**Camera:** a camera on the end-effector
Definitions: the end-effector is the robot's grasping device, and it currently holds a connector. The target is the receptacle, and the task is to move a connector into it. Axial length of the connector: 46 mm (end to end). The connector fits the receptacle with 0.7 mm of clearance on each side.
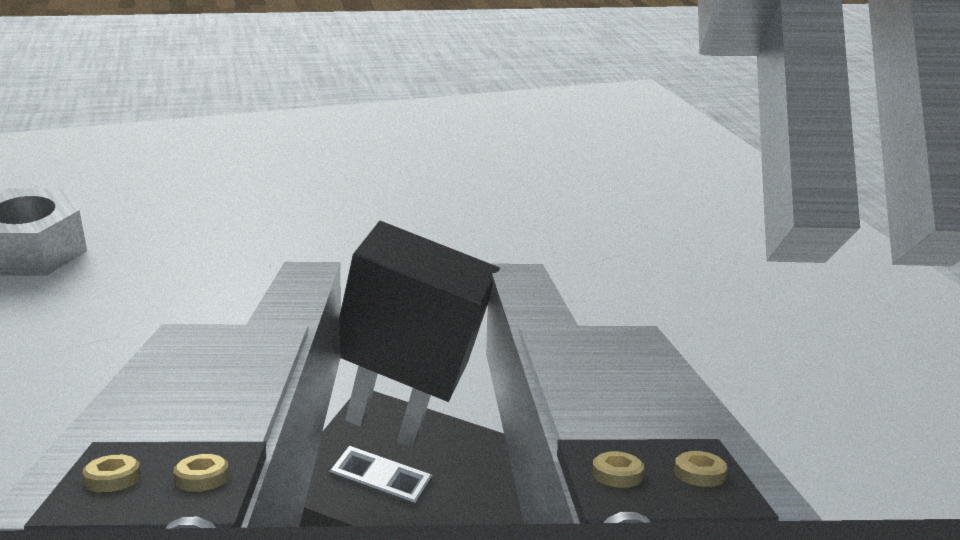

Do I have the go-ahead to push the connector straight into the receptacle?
Not yet. Swing the connector's upper end 10° left and 5° to the far side, pivoting on its tip. Turn it 6° clockwise, as seen from its upper end. Then slide it straight in.
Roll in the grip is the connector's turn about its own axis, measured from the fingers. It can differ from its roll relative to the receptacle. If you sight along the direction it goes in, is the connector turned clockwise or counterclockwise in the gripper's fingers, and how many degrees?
Clockwise, 20 degrees
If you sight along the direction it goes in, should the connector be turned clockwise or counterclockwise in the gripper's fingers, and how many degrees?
Counterclockwise, 20 degrees
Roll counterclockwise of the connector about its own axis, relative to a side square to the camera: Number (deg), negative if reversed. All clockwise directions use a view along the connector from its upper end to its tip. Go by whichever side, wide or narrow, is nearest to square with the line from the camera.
-10
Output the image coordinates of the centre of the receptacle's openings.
[380, 471]
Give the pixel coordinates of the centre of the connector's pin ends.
[381, 428]
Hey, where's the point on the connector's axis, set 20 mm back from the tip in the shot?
[400, 361]
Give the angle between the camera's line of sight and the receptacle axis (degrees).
45
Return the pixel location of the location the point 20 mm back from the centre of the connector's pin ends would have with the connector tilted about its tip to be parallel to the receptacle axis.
[382, 354]
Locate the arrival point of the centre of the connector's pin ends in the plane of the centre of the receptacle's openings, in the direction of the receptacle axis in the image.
[380, 471]
